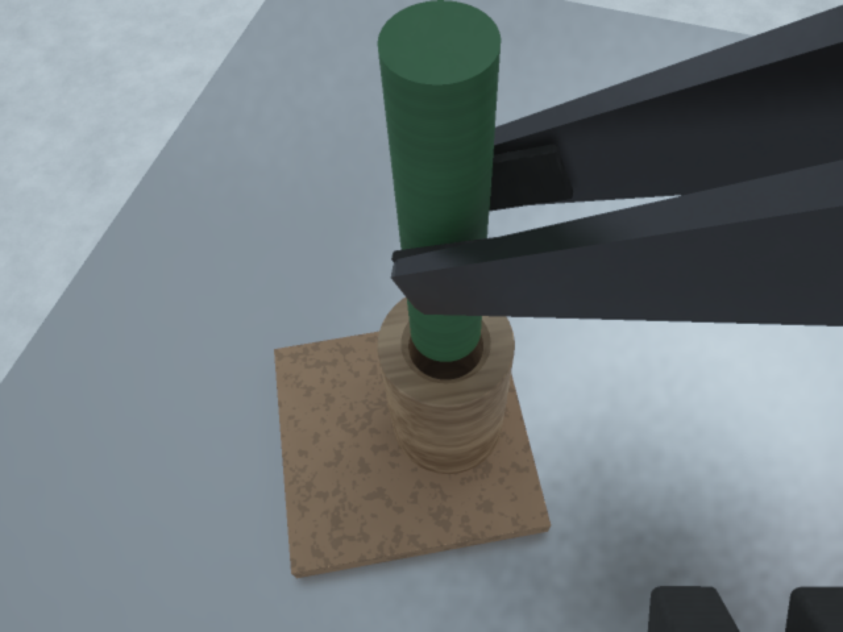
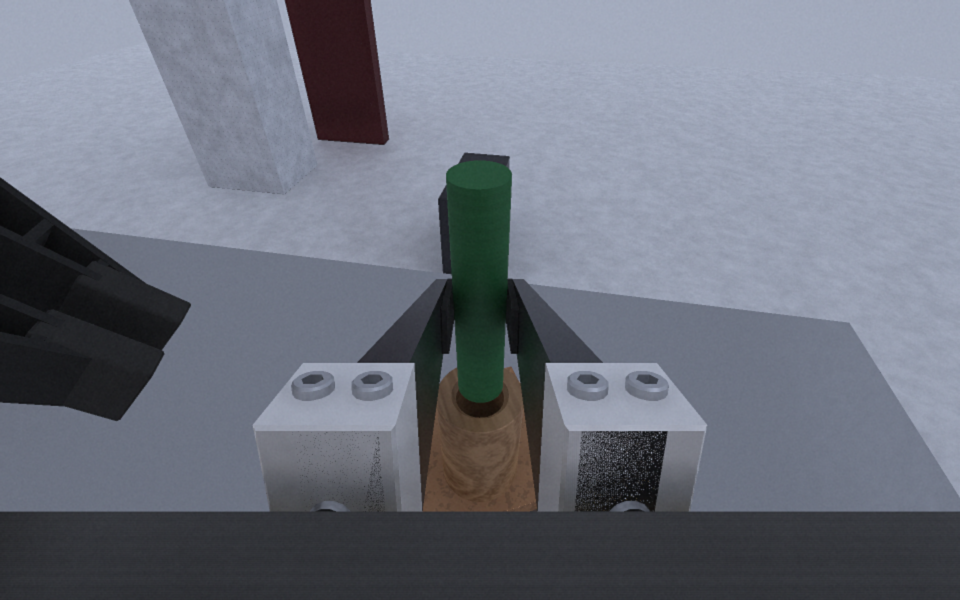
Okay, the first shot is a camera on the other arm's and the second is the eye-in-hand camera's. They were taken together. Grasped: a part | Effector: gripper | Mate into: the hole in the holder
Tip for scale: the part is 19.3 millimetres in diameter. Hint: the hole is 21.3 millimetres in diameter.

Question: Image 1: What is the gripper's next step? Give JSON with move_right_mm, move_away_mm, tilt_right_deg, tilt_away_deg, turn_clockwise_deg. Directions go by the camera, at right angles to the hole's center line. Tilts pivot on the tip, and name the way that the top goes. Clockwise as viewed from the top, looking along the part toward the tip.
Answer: {"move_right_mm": 0.0, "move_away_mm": -0.2, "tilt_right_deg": 0, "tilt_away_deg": 0, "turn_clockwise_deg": 0}

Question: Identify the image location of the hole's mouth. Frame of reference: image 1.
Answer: (445, 342)

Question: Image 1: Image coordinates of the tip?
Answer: (445, 329)

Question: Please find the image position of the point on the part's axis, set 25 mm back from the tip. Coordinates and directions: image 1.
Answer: (444, 281)

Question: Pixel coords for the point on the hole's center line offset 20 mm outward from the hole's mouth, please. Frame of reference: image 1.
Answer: (445, 306)

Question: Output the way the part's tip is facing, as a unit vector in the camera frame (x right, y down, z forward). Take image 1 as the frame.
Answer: [0.04, 0.49, 0.87]

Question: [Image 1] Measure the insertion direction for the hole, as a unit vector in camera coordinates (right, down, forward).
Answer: [0.04, 0.49, 0.87]

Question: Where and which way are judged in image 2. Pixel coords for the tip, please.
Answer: (480, 384)

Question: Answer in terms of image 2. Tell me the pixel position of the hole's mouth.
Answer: (480, 394)

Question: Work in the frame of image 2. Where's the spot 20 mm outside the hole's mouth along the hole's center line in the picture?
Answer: (480, 364)

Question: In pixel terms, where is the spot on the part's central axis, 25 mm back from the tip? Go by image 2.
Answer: (480, 343)

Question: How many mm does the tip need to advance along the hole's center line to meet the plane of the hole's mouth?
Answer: 7.0 mm

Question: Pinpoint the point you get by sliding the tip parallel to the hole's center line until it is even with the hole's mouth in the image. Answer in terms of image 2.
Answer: (480, 394)

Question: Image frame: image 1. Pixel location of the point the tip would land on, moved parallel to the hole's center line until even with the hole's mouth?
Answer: (445, 341)

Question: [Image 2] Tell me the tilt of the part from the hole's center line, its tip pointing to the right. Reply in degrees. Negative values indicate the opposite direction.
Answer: 0

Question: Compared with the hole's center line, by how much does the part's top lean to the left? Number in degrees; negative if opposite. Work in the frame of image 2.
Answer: 0
